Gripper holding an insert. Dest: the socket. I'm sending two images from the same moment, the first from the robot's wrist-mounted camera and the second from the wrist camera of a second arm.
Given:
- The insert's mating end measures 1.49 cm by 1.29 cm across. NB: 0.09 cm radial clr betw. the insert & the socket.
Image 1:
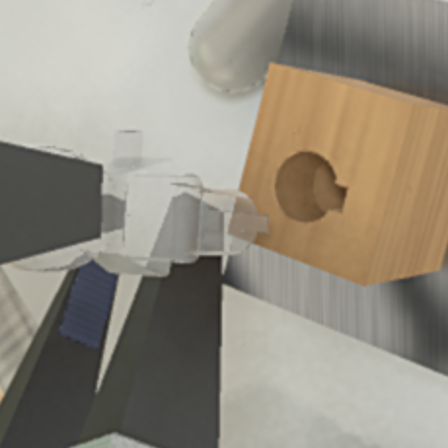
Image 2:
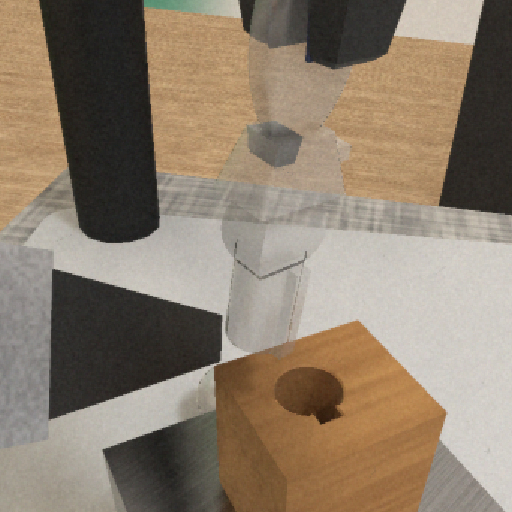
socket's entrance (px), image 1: [304, 187]
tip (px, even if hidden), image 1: [231, 222]
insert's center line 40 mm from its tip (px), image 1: [111, 213]
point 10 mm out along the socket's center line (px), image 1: [279, 187]
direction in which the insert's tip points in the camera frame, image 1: [0.36, 0.07, 0.93]
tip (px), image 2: [257, 333]
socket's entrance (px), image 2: [308, 389]
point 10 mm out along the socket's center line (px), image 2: [312, 354]
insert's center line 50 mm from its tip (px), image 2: [300, 78]
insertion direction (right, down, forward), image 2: [-0.08, 0.77, 0.63]
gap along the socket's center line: 13.9 mm
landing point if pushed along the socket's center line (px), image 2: [256, 383]
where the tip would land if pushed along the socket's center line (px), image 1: [268, 219]

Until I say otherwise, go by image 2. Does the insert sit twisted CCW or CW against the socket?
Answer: It sits twisted 15° CCW.

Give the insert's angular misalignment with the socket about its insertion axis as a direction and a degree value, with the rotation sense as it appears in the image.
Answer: anticlockwise 15 deg

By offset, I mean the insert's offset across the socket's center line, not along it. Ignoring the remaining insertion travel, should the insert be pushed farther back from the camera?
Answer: No.

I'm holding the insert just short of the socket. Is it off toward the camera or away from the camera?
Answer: It's off away from the camera.

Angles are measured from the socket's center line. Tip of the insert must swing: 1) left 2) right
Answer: 2

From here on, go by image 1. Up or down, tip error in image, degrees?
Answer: Down 4°

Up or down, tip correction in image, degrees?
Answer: Up 4°
